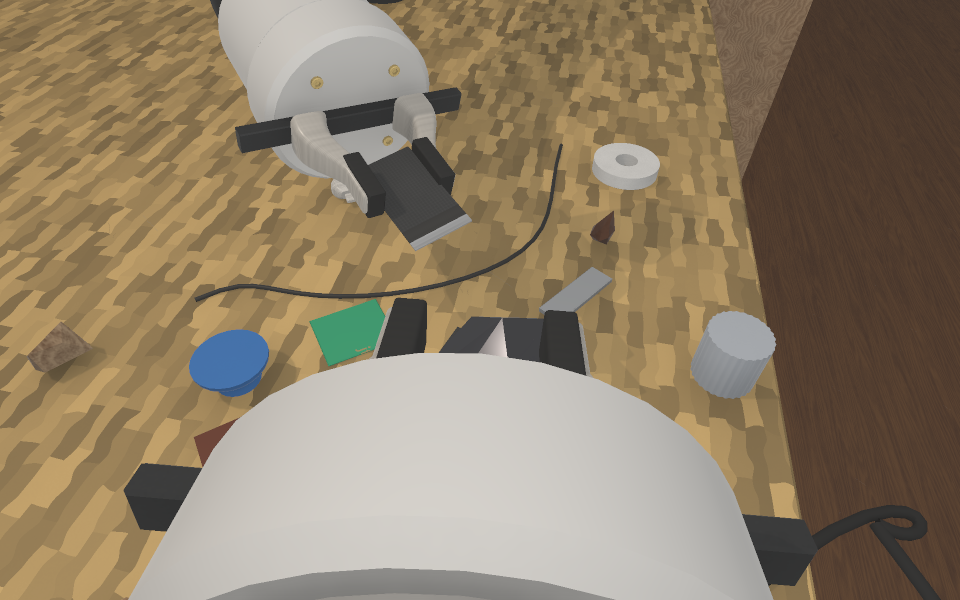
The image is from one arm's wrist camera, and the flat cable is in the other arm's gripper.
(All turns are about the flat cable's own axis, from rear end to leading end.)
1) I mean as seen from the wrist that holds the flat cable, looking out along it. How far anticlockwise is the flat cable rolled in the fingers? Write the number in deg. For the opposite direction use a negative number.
-13.4
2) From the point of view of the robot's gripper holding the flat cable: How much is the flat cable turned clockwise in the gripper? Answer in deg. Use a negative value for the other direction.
13.4
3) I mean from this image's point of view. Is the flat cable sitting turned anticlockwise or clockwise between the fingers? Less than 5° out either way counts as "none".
anticlockwise
